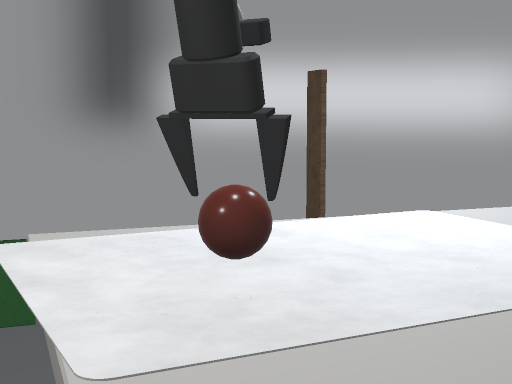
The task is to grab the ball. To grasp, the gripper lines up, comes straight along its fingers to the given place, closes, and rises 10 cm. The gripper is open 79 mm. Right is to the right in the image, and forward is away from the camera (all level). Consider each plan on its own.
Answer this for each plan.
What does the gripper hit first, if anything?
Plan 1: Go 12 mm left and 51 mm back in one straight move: Nothing
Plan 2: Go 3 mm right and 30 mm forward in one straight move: Nothing
